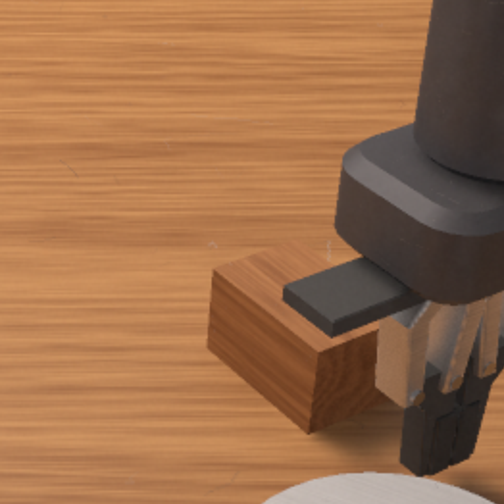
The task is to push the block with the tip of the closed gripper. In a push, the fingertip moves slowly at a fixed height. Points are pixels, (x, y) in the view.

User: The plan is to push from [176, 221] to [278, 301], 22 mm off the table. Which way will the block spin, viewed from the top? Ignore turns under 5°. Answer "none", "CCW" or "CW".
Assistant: none
